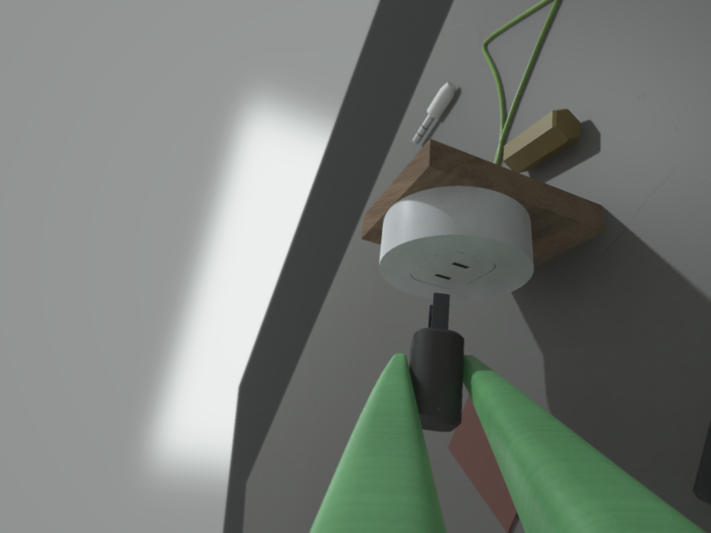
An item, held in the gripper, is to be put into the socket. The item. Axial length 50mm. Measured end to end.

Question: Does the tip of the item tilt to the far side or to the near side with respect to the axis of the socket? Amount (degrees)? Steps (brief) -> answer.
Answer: If it were straight, the item would be seen about 68° from end-on
It's seen about 67° from end-on
Its tail end leans 68 - 67 = 1° to the near side, so its tip points to the far side
Answer: Far side, 1 degree
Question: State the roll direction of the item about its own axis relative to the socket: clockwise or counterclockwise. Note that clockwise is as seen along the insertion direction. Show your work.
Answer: Across its tip, its midline runs from (431, 299) to (447, 300)
Matched to the socket, that would run from (432, 297) to (446, 301)
So it's rolled about 24° counterclockwise
Answer: Counterclockwise
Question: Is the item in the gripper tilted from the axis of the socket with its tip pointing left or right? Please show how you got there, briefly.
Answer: Tip at (439, 299)
30 mm back along its center line: (434, 372)
If it were straight, that would be at (437, 373)
The difference has a component of 2.4 px left
At about 2.68 px/mm, that's 2.4 / 2.68 = 0.9 mm
Its tail end leans asin(0.9 / 30) = 2° that way, so its tip points right
Answer: Right
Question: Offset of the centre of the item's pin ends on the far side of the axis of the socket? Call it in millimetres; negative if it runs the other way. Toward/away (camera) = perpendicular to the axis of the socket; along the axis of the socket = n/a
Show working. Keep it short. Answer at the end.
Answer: Tip at (439, 299), socket at (451, 271)
Gap along the axis ≈ 9.7 mm
Pushed straight in, it lands at (440, 278)
Its miss has a component of 7.3 px to the far side
Scale that way ≈ 1.05 px/mm
Offset = 7.3 / 1.05 = 7.0 mm
Answer: 7.0
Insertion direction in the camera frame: [0.11, -0.90, 0.43]
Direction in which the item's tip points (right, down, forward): [0.14, -0.89, 0.44]
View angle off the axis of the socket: 64 degrees
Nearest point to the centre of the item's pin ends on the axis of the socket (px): (451, 293)
